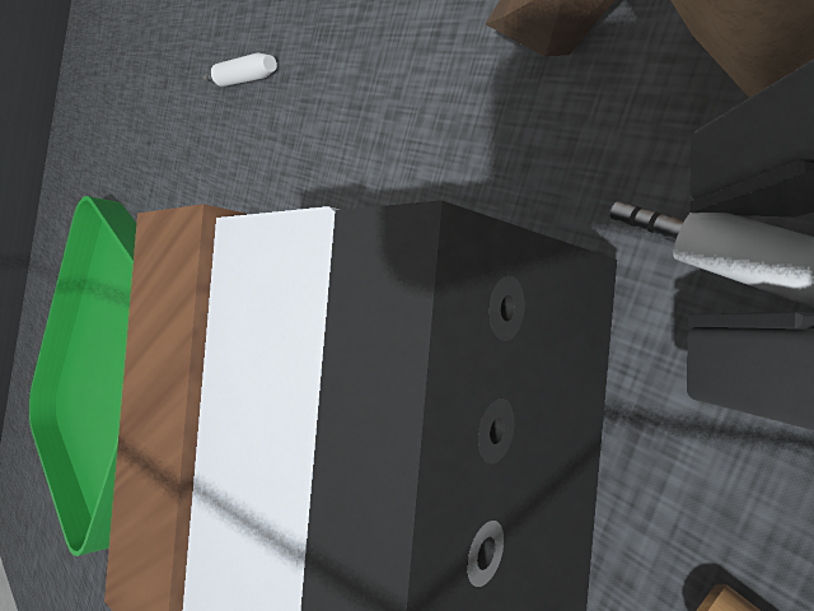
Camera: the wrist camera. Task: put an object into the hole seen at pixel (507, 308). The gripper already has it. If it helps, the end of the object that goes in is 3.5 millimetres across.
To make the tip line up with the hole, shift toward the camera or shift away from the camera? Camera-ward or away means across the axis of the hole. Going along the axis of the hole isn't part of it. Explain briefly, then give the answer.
Tip at [612, 209], hole at [507, 308]
Gap along the axis ≈ 2.0 mm
Pushed straight in, it lands at [602, 210]
Its miss has a component of 90.8 px away from the camera
Scale that way ≈ 2.77 px/mm
Offset = 90.8 / 2.77 = 32.8 mm
So: toward

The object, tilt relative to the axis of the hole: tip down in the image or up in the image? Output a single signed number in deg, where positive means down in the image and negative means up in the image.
-20

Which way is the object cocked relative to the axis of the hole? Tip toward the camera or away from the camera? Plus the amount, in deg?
away, 2 degrees
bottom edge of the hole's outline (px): [507, 321]
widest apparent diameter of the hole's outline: 26 px
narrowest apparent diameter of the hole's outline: 14 px
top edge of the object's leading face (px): [615, 202]
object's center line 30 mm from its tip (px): [794, 266]
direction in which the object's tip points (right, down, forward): [-0.68, -0.40, 0.62]
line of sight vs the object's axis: 66 degrees
